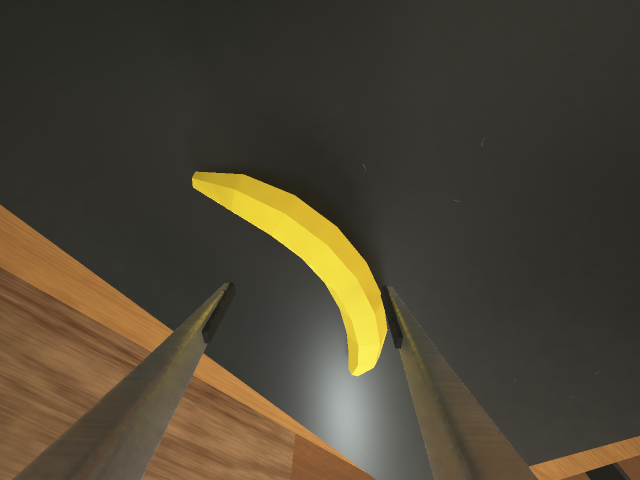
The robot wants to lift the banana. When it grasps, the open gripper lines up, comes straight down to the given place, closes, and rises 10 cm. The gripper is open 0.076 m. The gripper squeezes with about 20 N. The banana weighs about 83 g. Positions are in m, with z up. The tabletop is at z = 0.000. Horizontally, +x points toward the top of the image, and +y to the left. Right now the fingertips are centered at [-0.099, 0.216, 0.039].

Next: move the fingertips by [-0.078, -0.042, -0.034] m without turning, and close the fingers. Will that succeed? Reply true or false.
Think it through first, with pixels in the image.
Open fingertips: [318, 344] and [417, 347]
Their height above the table: 0.005 m
Way in: clear.
The fingers overlap it by 0.017 m from their tips.
Width at the pads: 0.024 m
Once gripped, the pads press on it about 5° from head-on.
Weight: about 83 g
Center of mass: [330, 279], 0.071 m horizontally from the middle of where it's gripped
The pads can hold that.
Answer: true

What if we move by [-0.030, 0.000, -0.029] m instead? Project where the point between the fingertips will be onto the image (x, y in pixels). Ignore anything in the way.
[311, 299]

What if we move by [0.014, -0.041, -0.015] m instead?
[383, 252]
